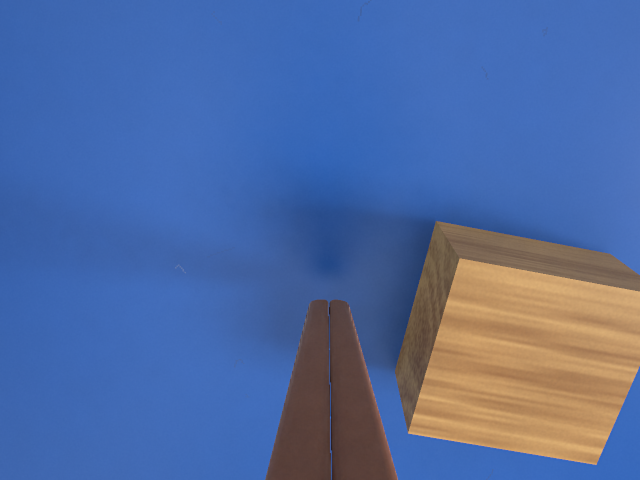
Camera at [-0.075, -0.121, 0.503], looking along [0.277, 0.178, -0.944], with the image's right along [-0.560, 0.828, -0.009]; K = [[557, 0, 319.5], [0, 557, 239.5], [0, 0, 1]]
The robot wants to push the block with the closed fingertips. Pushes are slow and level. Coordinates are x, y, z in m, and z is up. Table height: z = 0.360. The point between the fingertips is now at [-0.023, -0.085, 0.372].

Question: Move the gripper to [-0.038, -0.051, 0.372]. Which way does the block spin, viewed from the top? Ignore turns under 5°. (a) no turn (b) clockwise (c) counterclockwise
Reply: a

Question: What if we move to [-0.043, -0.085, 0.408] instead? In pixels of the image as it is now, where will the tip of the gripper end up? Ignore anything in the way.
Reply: [389, 313]

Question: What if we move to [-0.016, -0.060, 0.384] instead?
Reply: [394, 399]

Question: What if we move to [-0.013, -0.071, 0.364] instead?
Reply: [348, 342]

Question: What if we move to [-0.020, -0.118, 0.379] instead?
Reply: [205, 253]
